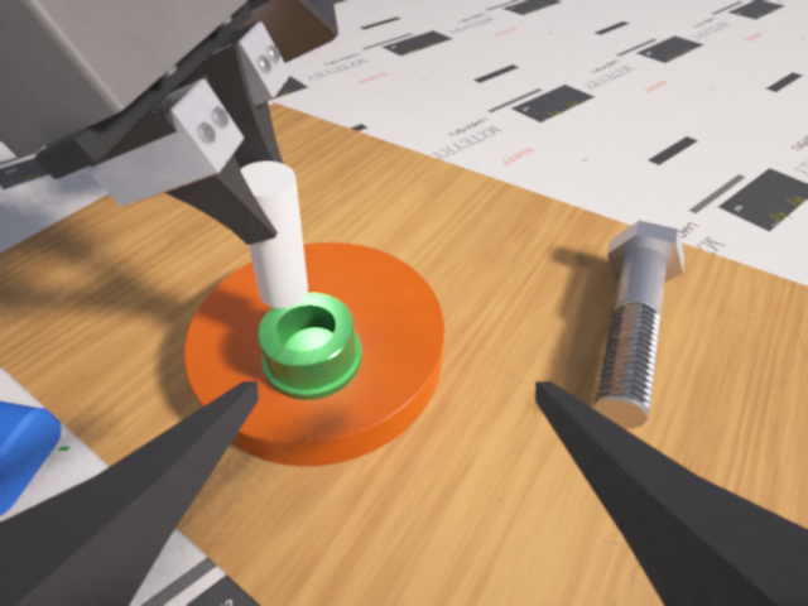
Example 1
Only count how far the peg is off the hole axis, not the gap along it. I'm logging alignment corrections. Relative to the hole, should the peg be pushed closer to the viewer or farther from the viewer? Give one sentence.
It should be pushed closer to the viewer.
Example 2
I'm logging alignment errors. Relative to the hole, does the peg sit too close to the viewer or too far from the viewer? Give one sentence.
It sits too far from the viewer.
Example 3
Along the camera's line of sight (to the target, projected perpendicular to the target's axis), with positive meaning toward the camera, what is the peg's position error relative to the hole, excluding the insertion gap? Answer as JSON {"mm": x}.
{"mm": -16}
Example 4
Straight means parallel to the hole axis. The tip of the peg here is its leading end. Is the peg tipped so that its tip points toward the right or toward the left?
Its tip points toward the left.
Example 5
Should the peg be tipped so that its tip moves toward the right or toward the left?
Its tip should move toward the right.
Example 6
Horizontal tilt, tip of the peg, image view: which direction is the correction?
Right
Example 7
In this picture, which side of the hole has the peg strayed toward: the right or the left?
It has strayed toward the left.
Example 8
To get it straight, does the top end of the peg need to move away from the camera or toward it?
Away
